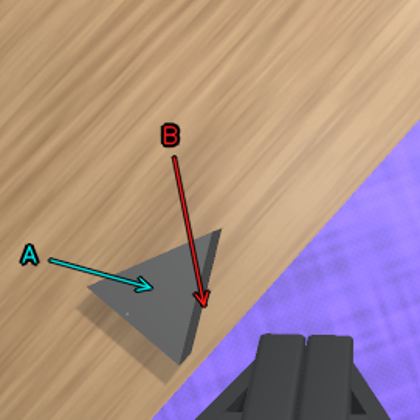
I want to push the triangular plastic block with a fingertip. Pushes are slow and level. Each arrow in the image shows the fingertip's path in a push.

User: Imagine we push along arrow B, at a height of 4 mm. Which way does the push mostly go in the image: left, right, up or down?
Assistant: down

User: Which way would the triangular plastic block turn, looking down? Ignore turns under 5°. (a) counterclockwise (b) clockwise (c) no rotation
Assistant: b
